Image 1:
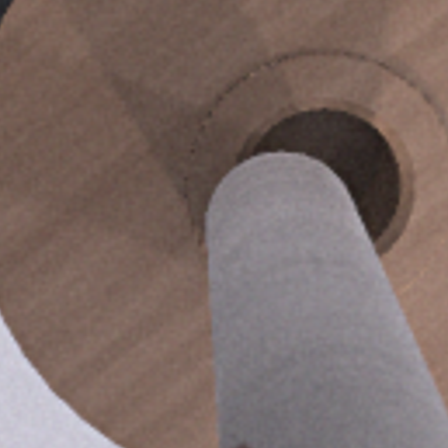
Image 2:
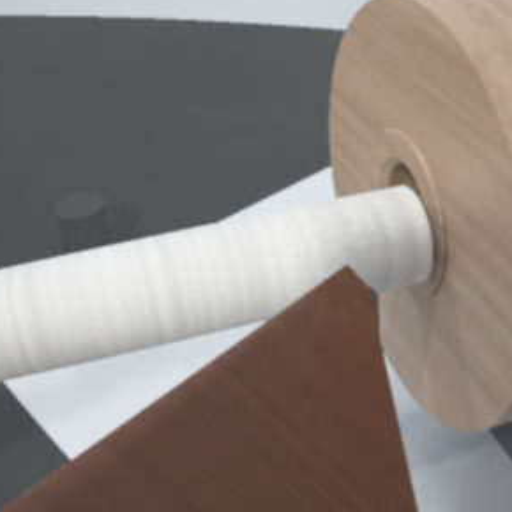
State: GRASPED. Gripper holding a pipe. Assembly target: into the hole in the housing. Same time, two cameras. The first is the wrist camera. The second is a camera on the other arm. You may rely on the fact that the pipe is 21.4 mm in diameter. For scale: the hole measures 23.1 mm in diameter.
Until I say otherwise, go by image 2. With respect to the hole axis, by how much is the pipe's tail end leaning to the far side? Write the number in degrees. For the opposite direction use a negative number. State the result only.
0

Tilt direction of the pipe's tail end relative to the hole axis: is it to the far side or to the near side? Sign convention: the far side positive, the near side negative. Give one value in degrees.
0

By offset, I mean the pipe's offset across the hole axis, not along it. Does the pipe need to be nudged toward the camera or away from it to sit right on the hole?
Away from it

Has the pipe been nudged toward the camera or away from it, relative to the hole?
Toward it

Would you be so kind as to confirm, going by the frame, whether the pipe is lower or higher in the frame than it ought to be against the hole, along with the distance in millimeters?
Lower, 4.5 mm

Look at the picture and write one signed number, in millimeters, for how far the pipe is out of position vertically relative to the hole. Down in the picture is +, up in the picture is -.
+4.5 mm
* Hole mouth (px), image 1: (323, 189)
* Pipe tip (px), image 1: (281, 224)
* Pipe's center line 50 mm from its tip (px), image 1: (311, 347)
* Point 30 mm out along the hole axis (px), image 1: (347, 249)
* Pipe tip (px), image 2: (410, 233)
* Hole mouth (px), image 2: (401, 215)
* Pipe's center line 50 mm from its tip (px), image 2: (183, 285)
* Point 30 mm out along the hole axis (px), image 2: (274, 242)
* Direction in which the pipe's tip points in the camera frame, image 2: [0.92, -0.20, 0.34]
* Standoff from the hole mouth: 1.6 mm
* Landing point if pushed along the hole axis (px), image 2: (416, 232)
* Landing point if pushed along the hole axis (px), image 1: (280, 222)

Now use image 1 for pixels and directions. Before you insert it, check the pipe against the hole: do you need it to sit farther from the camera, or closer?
Closer

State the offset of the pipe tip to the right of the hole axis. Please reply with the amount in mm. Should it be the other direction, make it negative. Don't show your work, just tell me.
-7.4

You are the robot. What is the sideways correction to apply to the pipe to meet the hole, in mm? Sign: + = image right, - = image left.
+7.4 mm
